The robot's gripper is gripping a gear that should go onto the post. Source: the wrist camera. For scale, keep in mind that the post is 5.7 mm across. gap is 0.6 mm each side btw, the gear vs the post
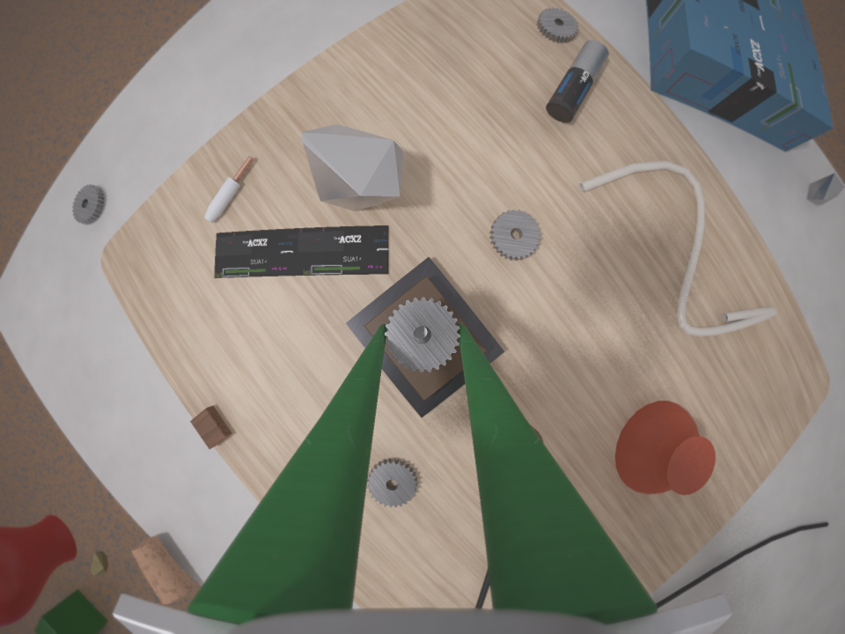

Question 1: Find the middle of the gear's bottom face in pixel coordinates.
(422, 334)
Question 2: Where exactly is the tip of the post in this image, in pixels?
(420, 331)
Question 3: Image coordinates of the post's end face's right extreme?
(427, 331)
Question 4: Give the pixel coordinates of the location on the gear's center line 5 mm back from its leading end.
(422, 334)
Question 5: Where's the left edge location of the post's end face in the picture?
(413, 331)
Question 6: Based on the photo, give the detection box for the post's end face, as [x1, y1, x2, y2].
[413, 324, 427, 338]
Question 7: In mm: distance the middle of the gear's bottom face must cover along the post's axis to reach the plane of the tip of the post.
Hard to tell when looking along the axis: about 0 to 9 mm. A side view would help.
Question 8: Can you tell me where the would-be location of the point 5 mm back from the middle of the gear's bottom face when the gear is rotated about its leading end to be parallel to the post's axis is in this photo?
(422, 334)
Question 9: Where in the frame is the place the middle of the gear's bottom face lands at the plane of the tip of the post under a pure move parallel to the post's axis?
(422, 334)
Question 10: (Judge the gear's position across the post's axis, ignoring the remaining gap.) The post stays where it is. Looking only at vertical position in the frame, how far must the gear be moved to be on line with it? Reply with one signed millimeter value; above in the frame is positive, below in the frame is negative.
+1.1 mm
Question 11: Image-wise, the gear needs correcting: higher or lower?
Higher
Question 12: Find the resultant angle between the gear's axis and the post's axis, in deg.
0.0°
